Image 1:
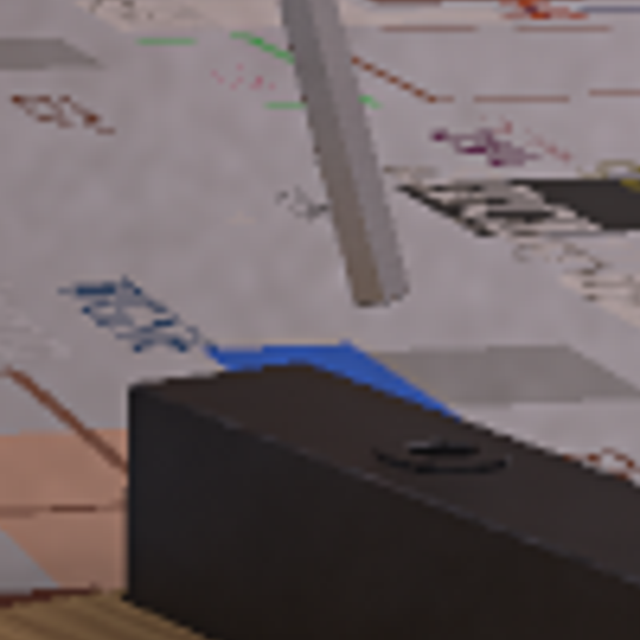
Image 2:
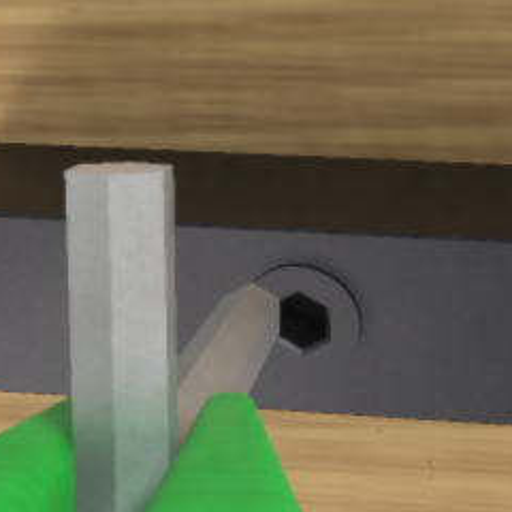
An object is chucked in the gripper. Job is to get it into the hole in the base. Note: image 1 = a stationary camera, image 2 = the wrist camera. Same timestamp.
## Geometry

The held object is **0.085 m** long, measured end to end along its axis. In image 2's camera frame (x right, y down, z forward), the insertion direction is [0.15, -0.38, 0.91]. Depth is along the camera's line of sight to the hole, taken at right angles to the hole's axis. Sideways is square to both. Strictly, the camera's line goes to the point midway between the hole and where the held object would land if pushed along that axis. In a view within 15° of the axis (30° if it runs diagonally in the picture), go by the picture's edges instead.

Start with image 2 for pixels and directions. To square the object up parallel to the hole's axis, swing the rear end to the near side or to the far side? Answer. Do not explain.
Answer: Far side
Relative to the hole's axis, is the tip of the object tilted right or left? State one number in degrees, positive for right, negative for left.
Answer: -1
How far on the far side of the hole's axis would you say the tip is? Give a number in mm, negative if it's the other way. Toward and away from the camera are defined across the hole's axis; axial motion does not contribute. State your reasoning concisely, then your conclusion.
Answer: Image 2: tip at [251, 313], hole at [299, 323]
Image 1: tip at [381, 298], hole at [443, 449]
Let g be the gap along the axis, d the offset away from image 2's camera, and s the offset to the right in image 2
s ≈ -6.5 mm
In image 2 it looks 1.9 mm out along the axis: 0.48 g + 0.87 d + 0.03 s = 1.9
In image 1 it looks 19.4 mm out along the axis: 0.97 g + 0.03 d + 0.24 s = 19.4
Solving: g = 21.9 mm, d = -9.7 mm
Answer: -9.7
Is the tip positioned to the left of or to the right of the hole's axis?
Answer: Left
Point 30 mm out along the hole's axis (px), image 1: [451, 229]
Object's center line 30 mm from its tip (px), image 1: [327, 81]
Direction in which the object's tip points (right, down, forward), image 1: [0.25, 0.96, 0.11]
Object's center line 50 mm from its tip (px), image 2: [190, 414]
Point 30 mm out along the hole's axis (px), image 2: [245, 421]
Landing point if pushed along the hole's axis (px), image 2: [291, 250]
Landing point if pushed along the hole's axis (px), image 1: [376, 460]
